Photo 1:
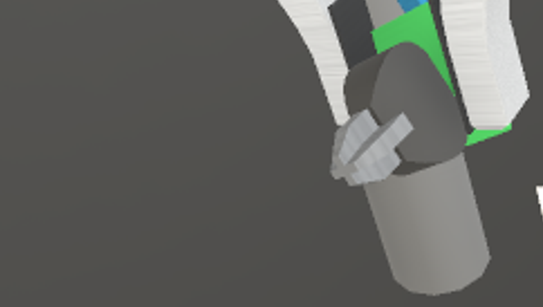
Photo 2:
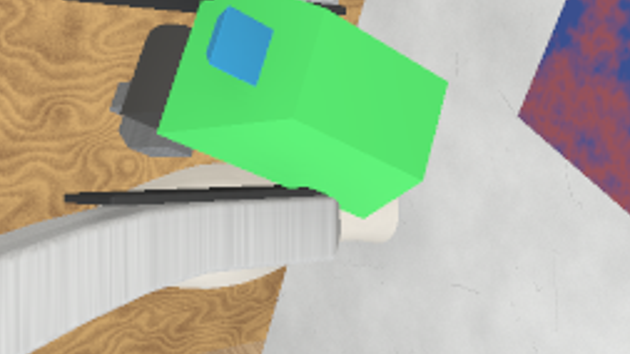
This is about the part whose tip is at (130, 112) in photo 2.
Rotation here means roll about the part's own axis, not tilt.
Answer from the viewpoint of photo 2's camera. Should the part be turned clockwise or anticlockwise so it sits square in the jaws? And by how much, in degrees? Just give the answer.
Anticlockwise, 20.7 degrees

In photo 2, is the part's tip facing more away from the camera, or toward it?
Away

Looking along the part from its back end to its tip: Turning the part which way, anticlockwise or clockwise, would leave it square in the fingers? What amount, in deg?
Anticlockwise, 20.7 degrees

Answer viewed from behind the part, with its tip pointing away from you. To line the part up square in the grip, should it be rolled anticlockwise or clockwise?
Anticlockwise

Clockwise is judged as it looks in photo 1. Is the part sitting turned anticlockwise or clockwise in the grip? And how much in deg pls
Anticlockwise, 20.7 degrees
